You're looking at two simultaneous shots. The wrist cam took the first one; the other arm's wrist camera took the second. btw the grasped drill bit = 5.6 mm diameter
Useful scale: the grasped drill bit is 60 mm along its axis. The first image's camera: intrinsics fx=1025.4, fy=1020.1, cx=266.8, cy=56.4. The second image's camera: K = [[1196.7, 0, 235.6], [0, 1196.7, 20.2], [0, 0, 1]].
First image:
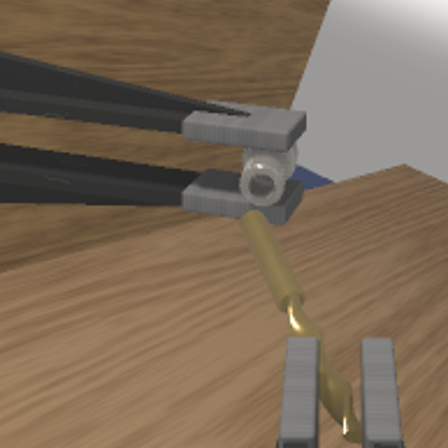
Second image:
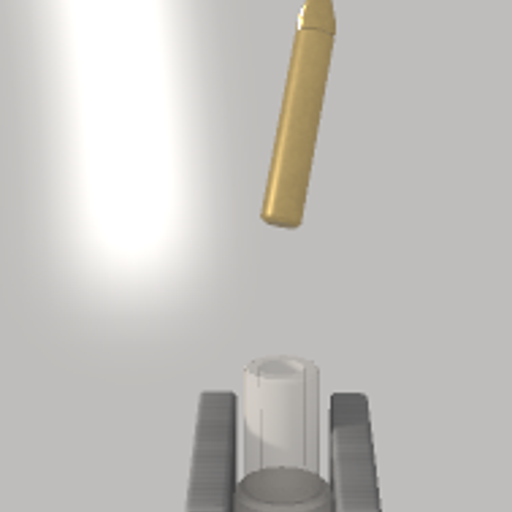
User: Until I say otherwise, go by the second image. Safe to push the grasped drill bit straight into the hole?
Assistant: No. Tilt the grasped drill bit's tail end 11° to the left and 23° toward the viewer, pivoting on its leading end. Then guide it straight in.
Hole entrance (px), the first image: (261, 186)
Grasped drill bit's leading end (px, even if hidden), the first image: (251, 220)
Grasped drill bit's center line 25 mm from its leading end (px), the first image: (288, 295)
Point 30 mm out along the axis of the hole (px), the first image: (245, 242)
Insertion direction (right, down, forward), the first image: [0.10, -0.24, 0.97]
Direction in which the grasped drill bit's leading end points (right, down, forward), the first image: [-0.28, -0.42, 0.86]
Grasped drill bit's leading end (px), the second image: (280, 224)
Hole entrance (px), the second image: (281, 367)
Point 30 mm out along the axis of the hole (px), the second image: (279, 143)
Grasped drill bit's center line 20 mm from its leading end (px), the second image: (306, 81)
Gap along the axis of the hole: 19.2 mm
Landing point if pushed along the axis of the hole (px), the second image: (281, 367)
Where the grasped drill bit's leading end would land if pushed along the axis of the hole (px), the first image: (261, 186)
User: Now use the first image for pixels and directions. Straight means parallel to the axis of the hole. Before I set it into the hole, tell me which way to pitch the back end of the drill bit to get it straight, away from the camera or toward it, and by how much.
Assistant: Toward the camera by 6°
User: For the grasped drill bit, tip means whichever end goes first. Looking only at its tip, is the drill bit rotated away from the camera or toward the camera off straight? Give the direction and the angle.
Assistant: Toward the camera, 6°
